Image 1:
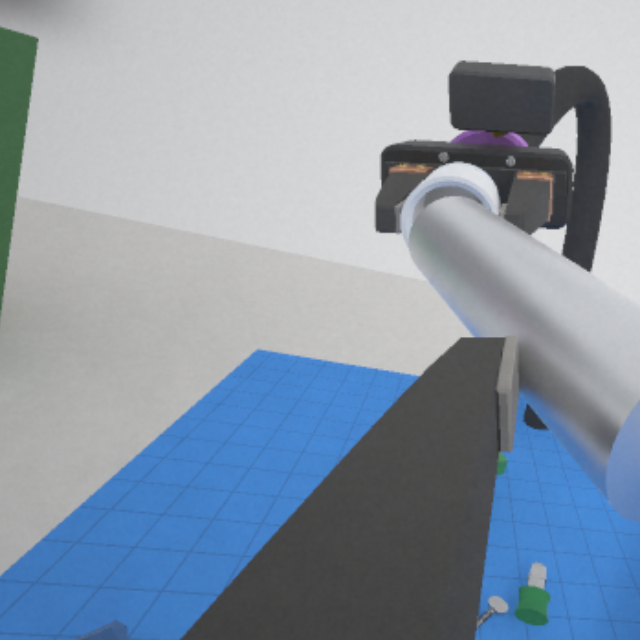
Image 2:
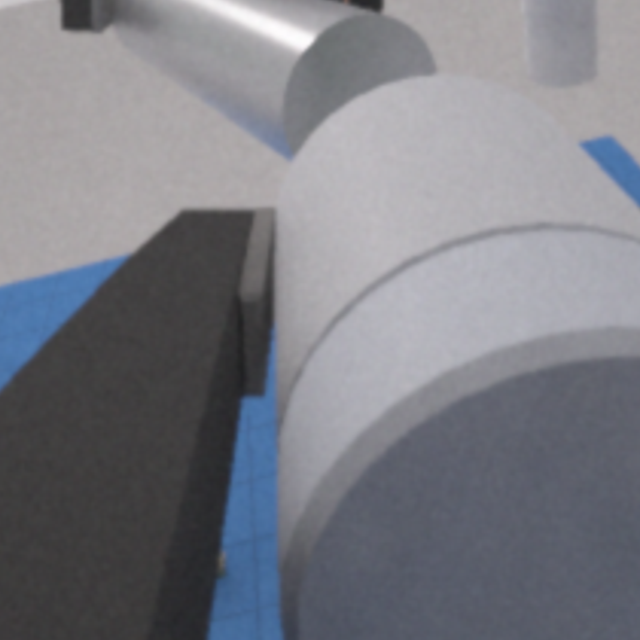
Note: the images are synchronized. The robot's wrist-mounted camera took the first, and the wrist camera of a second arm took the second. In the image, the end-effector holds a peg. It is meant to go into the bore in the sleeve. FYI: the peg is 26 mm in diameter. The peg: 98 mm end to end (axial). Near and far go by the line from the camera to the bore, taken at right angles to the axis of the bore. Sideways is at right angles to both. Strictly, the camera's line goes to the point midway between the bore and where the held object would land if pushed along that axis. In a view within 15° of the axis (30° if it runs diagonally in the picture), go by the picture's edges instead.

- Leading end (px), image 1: [453, 239]
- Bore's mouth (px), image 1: [450, 224]
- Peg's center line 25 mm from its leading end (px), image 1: [485, 267]
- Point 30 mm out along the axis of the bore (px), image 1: [441, 246]
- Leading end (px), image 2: [364, 103]
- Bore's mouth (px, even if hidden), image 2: [434, 228]
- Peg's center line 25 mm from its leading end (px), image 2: [291, 69]
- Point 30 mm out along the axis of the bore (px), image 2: [395, 132]
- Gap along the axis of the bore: 33.9 mm
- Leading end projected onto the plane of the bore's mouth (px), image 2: [398, 202]
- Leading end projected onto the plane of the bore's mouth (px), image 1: [461, 216]
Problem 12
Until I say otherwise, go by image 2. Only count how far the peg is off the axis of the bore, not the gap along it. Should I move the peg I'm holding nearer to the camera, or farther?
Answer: I should move it farther.
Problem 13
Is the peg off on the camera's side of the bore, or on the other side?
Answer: the camera's side
